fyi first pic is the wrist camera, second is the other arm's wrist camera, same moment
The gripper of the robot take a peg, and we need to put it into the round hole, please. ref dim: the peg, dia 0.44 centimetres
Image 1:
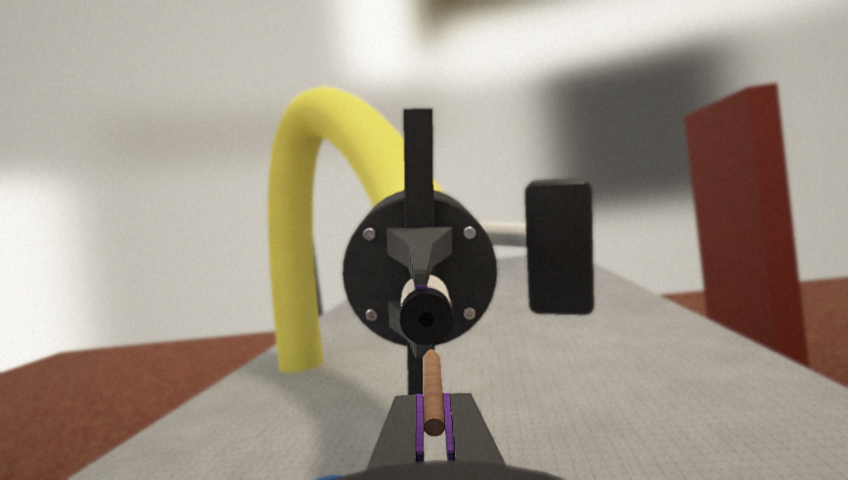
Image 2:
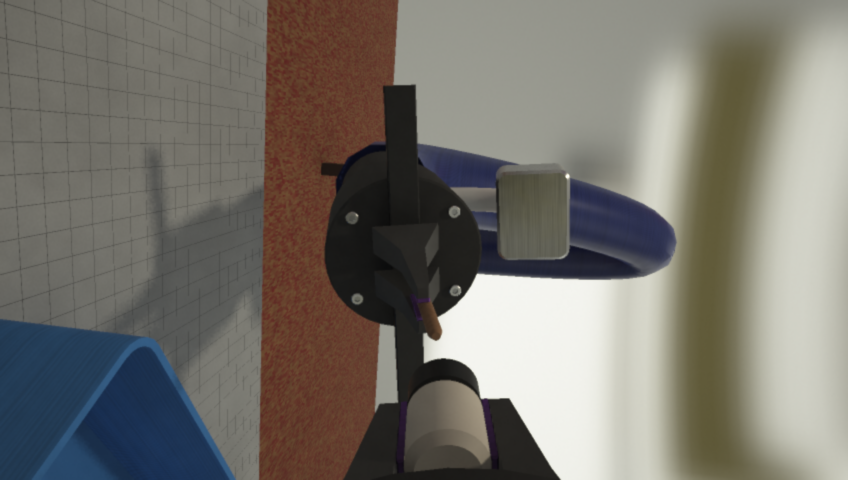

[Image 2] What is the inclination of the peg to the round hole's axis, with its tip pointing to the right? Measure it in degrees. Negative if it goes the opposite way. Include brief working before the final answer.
Tip at [436, 336]
20 mm back along its center line: [425, 306]
If it were straight, that would be at [435, 304]
The difference has a component of 9.7 px to the left
At about 3.22 px/mm, that's 9.7 / 3.22 = 3.0 mm
Its tail end leans asin(3.0 / 20) = 9° that way, so its tip points to the right
Final answer: 9
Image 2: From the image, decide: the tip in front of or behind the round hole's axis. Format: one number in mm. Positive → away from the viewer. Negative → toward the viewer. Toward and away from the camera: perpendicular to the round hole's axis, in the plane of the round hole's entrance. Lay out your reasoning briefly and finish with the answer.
Image 2: tip at [436, 336], round hole at [443, 389]
Image 1: tip at [431, 353], round hole at [426, 319]
Let g be the gap along the axis, d the offset away from image 2's camera, and s the offset to the right in image 2
s ≈ -1.2 mm
In image 2 it looks 13.7 mm out along the axis: 0.57 g - 0.82 d - 0.01 s = 13.7
In image 1 it looks 0.7 mm across the axis (right is positive): -1.0 d + 0.04 s = 0.7
Solving: g = 22.9 mm, d = -0.7 mm
Final answer: -0.7
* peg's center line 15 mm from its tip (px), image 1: [432, 389]
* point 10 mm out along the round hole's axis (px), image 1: [427, 331]
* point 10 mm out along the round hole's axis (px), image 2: [442, 365]
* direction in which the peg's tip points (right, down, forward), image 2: [0.14, 0.26, -0.96]
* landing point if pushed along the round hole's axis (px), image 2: [438, 386]
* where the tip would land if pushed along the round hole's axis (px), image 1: [429, 323]
